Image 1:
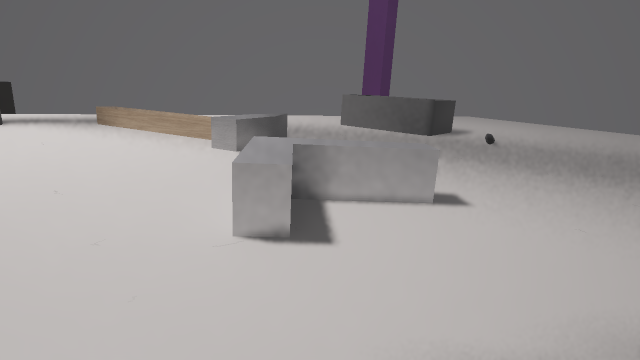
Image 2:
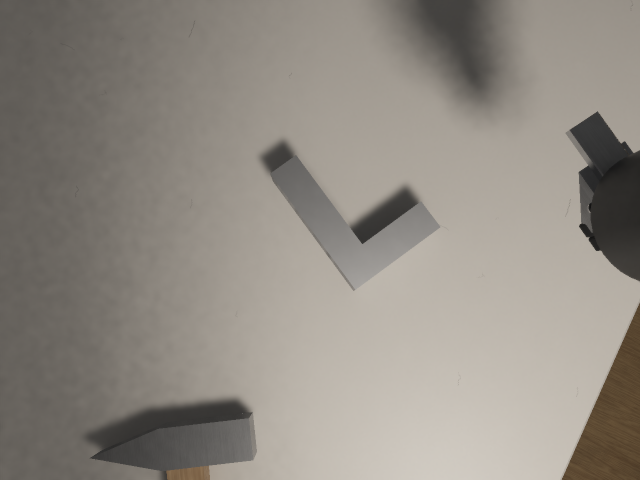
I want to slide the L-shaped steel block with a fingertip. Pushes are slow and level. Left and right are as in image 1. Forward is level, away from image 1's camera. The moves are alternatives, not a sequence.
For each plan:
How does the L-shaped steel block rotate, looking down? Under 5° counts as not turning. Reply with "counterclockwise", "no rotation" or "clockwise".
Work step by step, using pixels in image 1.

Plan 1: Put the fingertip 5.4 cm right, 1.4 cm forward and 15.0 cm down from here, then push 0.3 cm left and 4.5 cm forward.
Center of mass: (319, 173)
Path: (246, 185) to (259, 159)
Looking along the push, its line passes 3.0 cm left of the center of mass.
Pushing on the left turns it clockwise.
Answer: clockwise

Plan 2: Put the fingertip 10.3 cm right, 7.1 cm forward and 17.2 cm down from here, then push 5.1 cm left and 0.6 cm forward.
Center of mass: (319, 173)
Path: (364, 203) to (265, 195)
Looking along the push, its line passes 1.2 cm left of the center of mass.
Pushing on the left turns it clockwise.
Answer: clockwise

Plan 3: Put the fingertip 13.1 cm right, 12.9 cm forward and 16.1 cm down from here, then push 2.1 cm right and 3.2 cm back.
Center of mass: (319, 173)
Path: (398, 161) to (445, 174)
Looking along the push, its line passes 6.7 cm left of the center of mass.
Pushing on the left turns it clockwise.
Answer: clockwise
